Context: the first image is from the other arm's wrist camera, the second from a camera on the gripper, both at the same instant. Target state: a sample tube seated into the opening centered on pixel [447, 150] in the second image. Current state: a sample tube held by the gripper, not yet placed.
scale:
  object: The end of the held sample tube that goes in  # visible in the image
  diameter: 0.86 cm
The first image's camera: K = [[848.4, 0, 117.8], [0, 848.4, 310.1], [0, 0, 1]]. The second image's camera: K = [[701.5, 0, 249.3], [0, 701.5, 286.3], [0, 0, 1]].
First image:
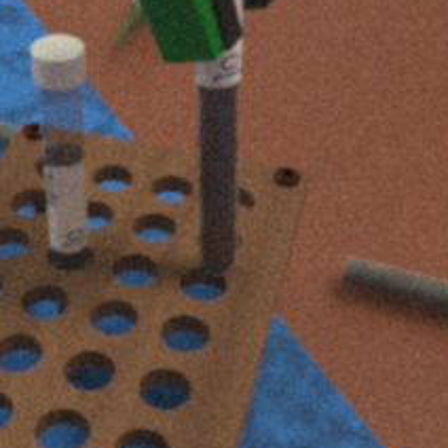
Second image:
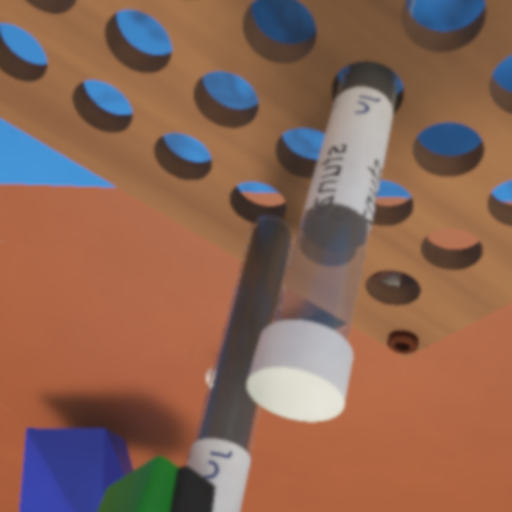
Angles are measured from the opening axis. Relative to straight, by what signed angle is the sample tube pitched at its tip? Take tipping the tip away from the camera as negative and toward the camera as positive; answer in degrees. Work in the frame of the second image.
-4°
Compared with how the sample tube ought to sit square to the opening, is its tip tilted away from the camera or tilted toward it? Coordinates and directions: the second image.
Away from the camera
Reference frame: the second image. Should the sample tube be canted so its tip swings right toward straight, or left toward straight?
Right
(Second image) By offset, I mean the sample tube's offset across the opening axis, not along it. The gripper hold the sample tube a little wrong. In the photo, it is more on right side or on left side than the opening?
Left side
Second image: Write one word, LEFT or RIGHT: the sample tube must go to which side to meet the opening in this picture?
RIGHT
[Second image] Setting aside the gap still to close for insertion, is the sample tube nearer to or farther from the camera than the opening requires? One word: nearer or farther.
farther
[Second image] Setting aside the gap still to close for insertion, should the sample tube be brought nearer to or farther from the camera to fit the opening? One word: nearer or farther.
nearer
